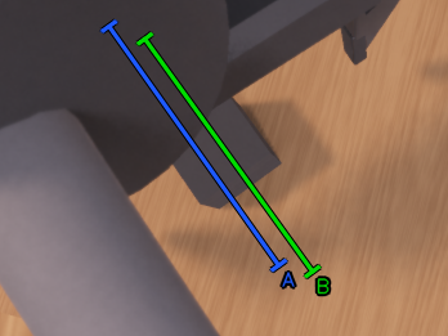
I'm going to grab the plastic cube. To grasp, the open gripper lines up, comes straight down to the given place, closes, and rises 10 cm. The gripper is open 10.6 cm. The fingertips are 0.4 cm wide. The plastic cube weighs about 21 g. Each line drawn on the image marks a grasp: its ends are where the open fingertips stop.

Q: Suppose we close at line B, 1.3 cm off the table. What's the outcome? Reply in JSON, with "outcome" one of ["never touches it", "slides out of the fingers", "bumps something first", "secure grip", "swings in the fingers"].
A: {"outcome": "secure grip"}
